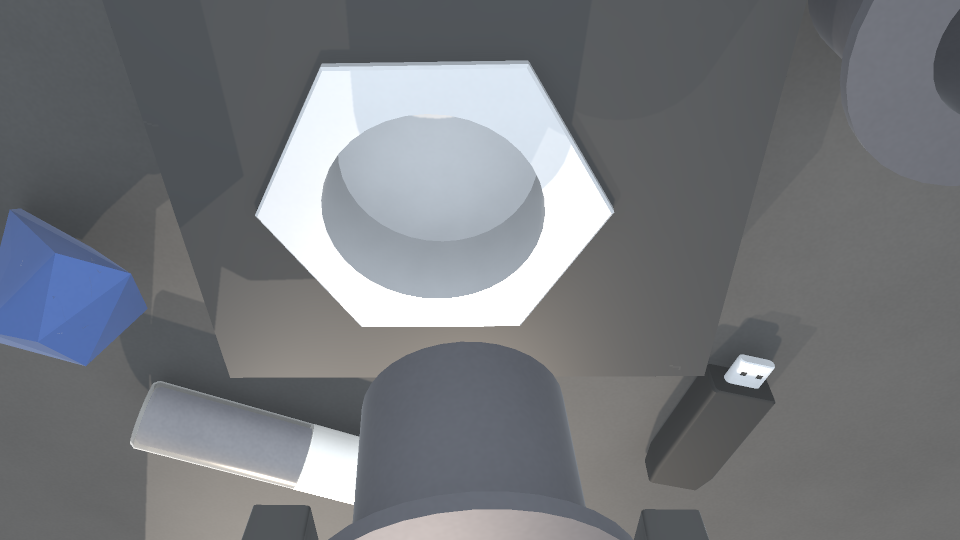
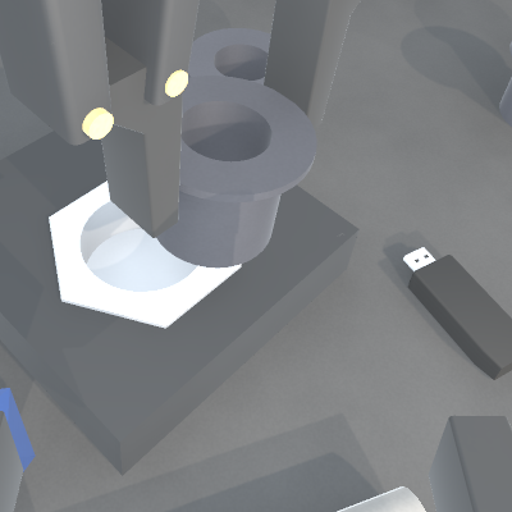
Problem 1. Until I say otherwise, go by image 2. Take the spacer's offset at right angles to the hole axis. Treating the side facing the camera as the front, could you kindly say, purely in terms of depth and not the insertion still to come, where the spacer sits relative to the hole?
In front of it

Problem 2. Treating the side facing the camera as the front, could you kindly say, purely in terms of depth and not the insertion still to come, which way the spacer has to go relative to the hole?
Toward the back

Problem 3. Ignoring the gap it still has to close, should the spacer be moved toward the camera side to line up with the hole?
No

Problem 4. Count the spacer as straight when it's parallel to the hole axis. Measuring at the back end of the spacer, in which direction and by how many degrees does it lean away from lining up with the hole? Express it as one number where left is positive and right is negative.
-3°

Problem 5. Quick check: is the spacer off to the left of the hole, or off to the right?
It's off to the right.

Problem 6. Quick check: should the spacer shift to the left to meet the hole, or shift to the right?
It should shift to the left.

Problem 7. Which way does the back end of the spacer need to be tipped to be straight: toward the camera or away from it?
The back end needs to be tipped toward the camera.
